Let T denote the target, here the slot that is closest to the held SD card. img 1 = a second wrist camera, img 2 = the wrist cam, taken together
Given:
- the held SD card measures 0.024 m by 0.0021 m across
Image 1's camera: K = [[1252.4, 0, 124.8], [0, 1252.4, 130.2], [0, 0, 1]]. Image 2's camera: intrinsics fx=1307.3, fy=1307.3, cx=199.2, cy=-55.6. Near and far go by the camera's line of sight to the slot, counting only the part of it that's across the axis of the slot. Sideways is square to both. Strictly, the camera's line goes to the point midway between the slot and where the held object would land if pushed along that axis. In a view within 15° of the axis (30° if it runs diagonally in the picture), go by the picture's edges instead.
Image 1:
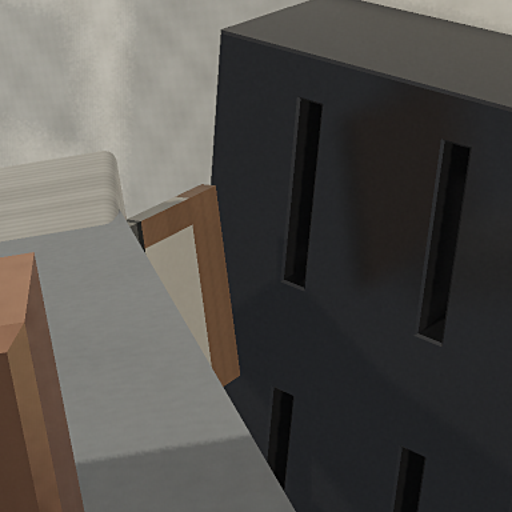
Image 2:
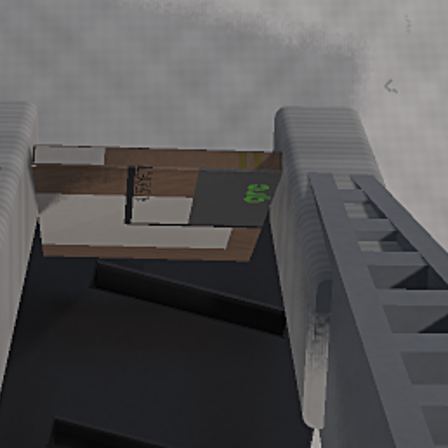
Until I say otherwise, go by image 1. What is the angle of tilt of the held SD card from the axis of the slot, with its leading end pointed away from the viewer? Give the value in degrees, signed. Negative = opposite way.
-1.1
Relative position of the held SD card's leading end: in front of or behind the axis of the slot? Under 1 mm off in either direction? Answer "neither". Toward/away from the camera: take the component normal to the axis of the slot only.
behind
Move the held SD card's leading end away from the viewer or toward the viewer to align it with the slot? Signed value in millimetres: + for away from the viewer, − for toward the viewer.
-4.8
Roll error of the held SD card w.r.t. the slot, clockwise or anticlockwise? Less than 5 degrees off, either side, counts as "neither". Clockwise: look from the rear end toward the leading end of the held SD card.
anticlockwise
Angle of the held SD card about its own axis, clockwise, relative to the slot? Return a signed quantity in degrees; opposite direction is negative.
-13.0
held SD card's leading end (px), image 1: (222, 280)
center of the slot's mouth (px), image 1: (300, 196)
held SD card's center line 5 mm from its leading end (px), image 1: (196, 295)
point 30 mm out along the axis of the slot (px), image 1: (148, 277)
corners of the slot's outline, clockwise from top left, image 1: (299, 99), (320, 105), (302, 288), (282, 280)
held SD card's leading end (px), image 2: (146, 250)
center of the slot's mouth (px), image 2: (190, 298)
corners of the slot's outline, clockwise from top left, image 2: (98, 262), (288, 311), (283, 335), (91, 286)
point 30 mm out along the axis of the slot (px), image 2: (210, 234)
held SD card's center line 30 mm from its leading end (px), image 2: (157, 164)
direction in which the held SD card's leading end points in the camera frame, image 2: [-0.07, 0.48, 0.87]
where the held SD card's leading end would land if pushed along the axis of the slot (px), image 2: (142, 280)
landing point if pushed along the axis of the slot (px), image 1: (291, 240)
